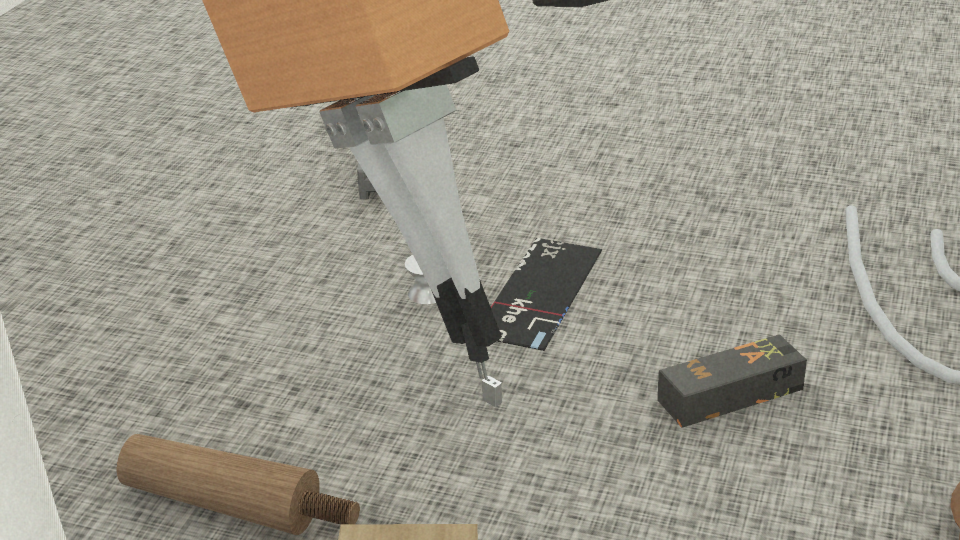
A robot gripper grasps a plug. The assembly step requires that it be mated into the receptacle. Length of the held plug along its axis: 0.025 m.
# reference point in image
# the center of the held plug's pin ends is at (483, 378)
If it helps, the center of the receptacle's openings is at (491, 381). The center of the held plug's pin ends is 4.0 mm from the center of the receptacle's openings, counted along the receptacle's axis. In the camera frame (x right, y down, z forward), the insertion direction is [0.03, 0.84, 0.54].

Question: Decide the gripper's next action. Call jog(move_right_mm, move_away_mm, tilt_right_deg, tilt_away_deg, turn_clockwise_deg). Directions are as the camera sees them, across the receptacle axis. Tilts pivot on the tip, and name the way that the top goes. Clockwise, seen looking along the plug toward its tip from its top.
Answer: jog(3.3, 3.1, 11, -18, -7)
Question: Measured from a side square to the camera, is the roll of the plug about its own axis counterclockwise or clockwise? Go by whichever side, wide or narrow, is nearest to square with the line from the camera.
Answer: Counterclockwise
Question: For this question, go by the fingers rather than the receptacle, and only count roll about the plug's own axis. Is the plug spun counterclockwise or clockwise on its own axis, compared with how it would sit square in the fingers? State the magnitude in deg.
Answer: Can't tell exactly from this view: somewhere between 11 degrees clockwise and 25 degrees counterclockwise. I'd look again from closer, or from another side.
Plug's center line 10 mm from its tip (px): (478, 357)
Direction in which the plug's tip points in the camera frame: [0.22, 0.94, 0.26]
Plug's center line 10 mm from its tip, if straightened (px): (483, 359)
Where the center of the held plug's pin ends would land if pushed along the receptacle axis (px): (484, 386)
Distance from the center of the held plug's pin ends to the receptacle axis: 4.5 mm
